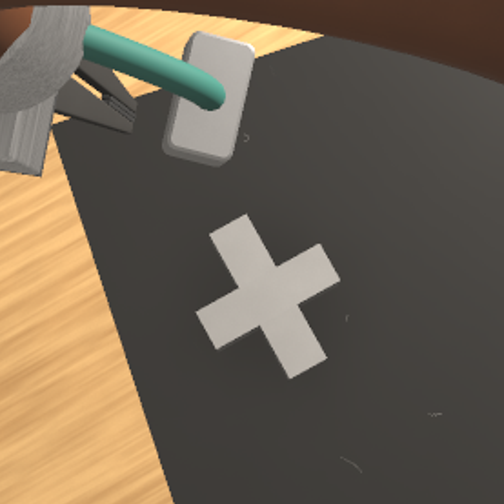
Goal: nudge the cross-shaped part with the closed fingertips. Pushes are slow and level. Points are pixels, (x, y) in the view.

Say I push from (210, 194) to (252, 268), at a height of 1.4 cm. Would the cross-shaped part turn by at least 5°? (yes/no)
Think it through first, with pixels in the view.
In the view, it goes mostly down.
The center of mass is at (267, 298).
The push's line passes through the center of mass.
Pushing down, through the center of mass, slides it with almost no turn.
Answer: no
